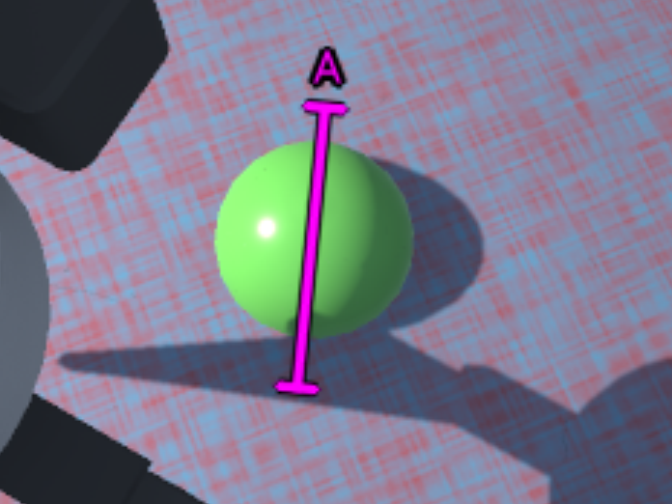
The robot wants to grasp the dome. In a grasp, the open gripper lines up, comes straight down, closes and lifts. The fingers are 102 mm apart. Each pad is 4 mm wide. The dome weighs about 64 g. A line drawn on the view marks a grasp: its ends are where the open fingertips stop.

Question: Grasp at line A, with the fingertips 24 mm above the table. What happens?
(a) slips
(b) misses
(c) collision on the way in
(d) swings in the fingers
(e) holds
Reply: a
